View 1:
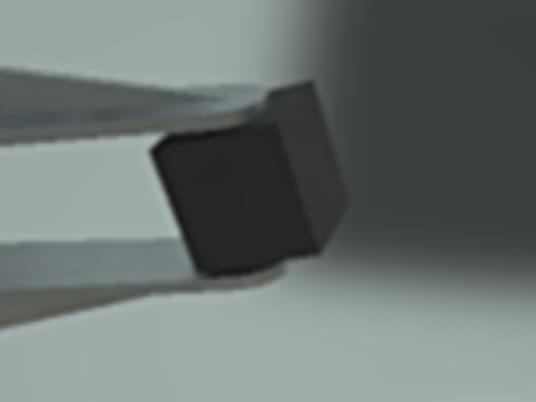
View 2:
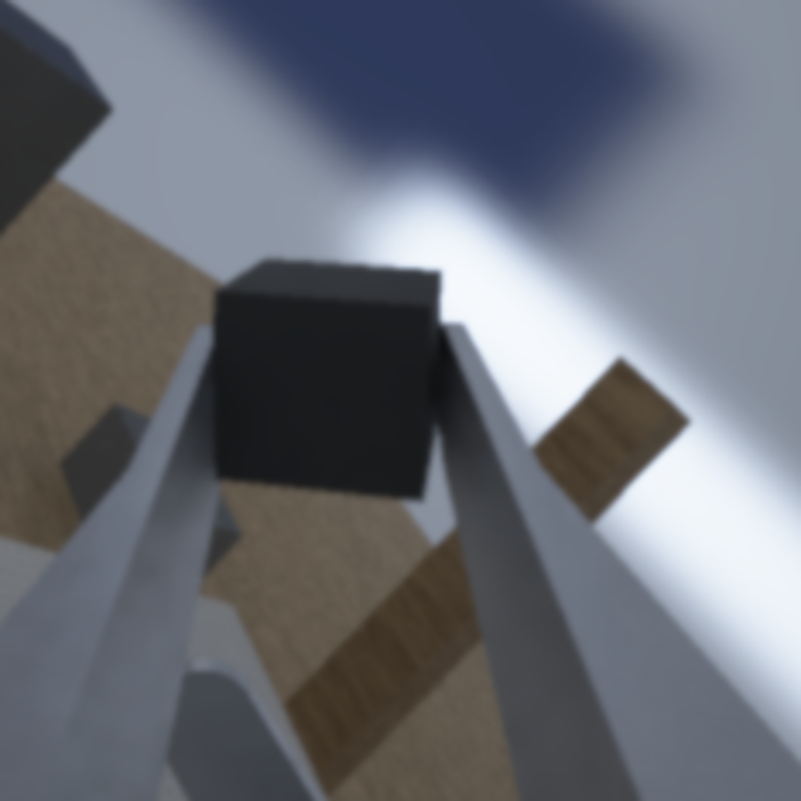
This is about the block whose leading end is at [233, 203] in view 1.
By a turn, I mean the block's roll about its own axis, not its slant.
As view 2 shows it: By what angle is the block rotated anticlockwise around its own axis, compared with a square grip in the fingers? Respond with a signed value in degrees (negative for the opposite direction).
-10
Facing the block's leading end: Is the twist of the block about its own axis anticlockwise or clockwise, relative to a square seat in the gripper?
anticlockwise
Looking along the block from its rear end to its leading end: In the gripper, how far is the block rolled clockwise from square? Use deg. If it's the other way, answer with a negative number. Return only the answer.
10
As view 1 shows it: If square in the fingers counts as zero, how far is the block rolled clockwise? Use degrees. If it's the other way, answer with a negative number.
-10
